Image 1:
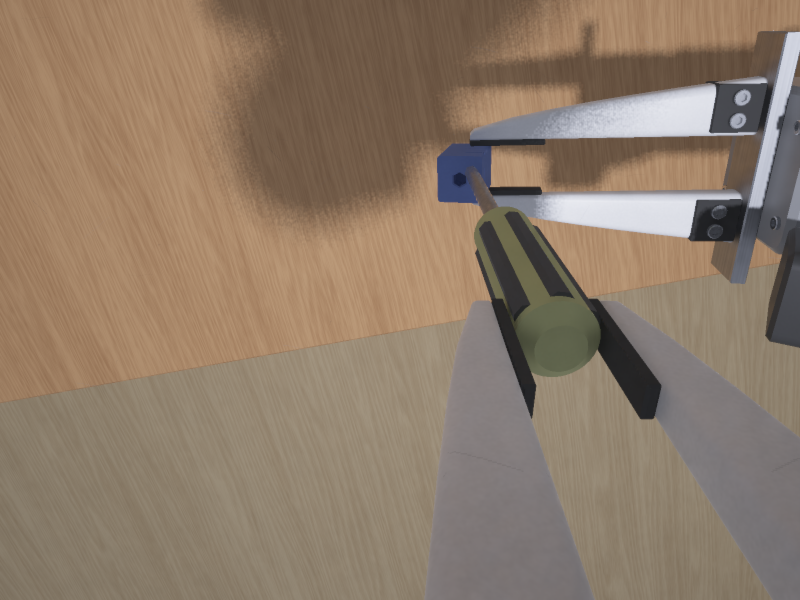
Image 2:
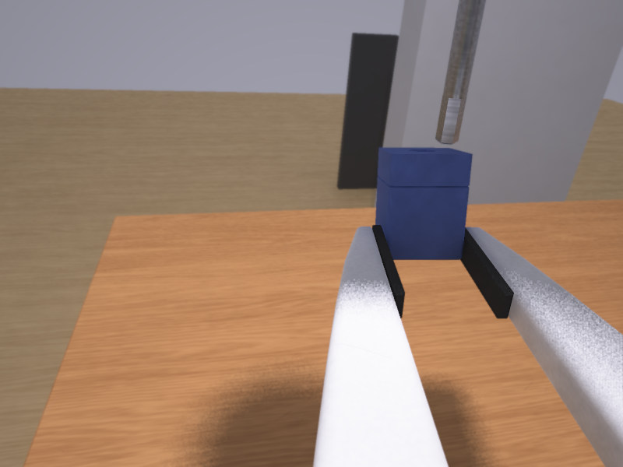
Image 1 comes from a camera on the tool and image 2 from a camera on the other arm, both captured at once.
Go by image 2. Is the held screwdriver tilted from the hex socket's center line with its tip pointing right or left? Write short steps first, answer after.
Tip at [446, 141]
20 mm back along its center line: [464, 44]
If it were straight, that would be at [454, 43]
The difference has a component of 8.8 px right
At about 5.18 px/mm, that's 8.8 / 5.18 = 1.7 mm
Its tail end leans asin(1.7 / 20) = 5° that way, so its tip points left
Final answer: Left
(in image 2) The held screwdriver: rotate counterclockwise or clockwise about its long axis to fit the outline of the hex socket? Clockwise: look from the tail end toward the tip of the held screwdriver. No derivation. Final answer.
Counterclockwise
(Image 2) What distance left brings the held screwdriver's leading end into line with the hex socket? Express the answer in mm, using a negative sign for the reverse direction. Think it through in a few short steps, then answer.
Tip at [446, 141], hex socket at [422, 150]
Gap along the axis ≈ 2.5 mm
Pushed straight in, it lands at [445, 152]
Its miss has a component of 22.9 px right
Scale that way ≈ 4.57 px/mm
Offset = 22.9 / 4.57 = 5.0 mm
Final answer: 5.0
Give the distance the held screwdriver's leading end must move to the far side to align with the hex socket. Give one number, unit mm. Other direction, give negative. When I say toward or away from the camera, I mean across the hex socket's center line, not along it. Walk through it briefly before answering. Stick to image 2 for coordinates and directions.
Image 2: tip at [446, 141], hex socket at [422, 150]
Image 1: tip at [471, 171], hex socket at [459, 179]
Let g be the gap along the axis, d the offset away from image 2's camera, and s the offset to the right in image 2
s ≈ 5.0 mm
In image 2 it looks 2.2 mm out along the axis: 1.0 g + 0.08 d = 2.2
In image 1 it looks 1.5 mm across the axis (right is positive): -0.93 d - 0.37 s = 1.5
Solving: g = 2.5 mm, d = -3.6 mm
Final answer: 3.6
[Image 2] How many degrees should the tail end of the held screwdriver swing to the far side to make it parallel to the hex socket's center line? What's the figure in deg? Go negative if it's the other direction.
16
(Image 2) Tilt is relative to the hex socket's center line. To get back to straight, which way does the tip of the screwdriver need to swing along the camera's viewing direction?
Toward the camera
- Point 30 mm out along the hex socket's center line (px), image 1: [441, 202]
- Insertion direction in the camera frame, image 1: [0.29, -0.42, 0.86]
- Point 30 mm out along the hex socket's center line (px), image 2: [432, 9]
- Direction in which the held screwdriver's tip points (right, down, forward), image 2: [-0.02, 0.85, 0.53]
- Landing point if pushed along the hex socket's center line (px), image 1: [472, 170]
